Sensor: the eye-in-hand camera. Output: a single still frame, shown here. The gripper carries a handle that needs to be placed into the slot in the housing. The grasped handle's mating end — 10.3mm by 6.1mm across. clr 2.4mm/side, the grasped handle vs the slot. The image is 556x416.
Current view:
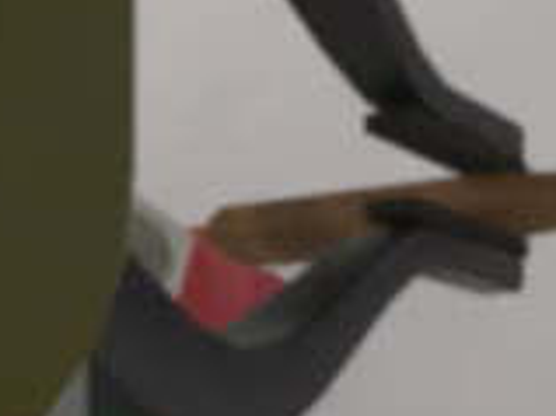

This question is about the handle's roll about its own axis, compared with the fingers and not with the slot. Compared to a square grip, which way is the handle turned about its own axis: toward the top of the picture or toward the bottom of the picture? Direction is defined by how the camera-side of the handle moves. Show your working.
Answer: Across its leading end, its midline runs from [214, 251] to [222, 229]
Square in the fingers, that would run from [218, 253] to [218, 227]
So it's rolled about 22° toward the top of the picture
Answer: Up
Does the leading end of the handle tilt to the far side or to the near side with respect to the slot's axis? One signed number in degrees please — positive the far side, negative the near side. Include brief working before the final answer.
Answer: If it were straight, the handle would be seen about 46° from end-on
It's seen about 46° from end-on
Its back end leans 46 - 46 = 0°
Answer: 0
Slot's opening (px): [133, 246]
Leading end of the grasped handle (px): [218, 240]
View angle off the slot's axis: 43°
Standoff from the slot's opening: 16.0 mm
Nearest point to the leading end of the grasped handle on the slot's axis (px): [217, 236]
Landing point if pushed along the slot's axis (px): [134, 249]
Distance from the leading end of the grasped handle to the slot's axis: 0.5 mm
